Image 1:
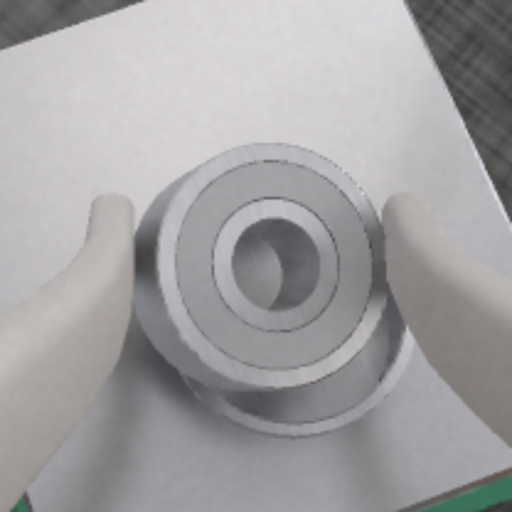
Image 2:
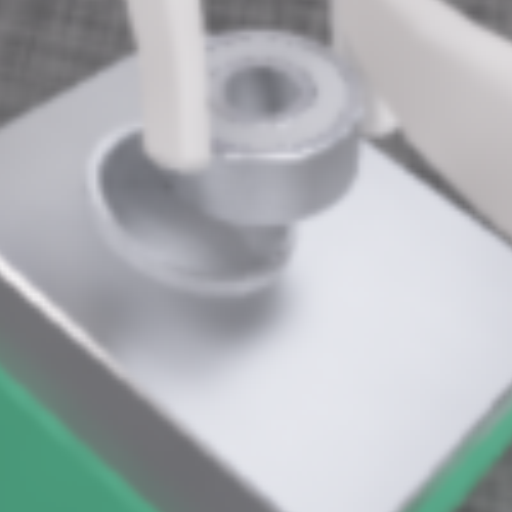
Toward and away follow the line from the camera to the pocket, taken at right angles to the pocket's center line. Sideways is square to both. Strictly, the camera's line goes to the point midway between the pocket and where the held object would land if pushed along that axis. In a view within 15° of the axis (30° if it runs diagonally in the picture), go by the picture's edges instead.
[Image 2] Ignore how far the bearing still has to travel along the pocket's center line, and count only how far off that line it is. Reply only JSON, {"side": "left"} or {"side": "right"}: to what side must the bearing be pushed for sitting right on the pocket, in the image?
{"side": "left"}
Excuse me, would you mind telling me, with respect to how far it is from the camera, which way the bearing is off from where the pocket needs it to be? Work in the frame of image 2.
Too far from the camera
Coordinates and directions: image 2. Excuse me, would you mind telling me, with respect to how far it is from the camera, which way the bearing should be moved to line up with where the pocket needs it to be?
Nearer the camera
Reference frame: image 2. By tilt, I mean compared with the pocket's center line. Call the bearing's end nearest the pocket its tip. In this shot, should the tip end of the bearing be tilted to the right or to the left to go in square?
It should be tilted to the left.
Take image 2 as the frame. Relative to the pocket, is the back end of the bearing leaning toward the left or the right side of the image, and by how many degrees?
Toward the left side, 18 degrees
